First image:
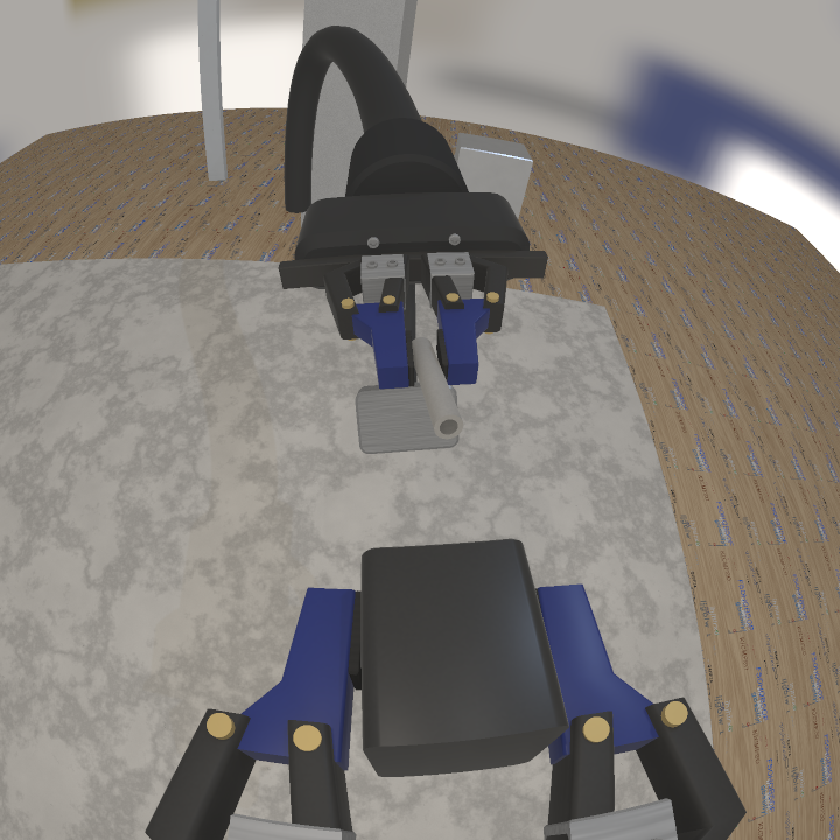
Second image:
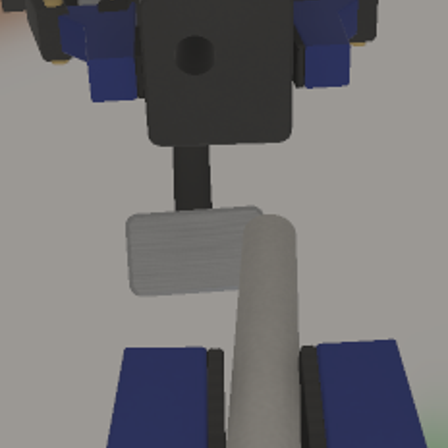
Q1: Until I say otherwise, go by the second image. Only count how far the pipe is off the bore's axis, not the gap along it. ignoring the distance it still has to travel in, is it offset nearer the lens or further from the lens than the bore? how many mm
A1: further from the lens, 10.4 mm
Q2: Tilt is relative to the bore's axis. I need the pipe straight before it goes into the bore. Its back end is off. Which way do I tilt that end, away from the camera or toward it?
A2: Away from the camera.
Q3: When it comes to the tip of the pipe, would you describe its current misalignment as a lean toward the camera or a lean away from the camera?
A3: Away
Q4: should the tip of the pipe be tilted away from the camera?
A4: no
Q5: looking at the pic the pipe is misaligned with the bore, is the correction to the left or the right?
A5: to the left
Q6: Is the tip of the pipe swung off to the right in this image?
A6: Yes.
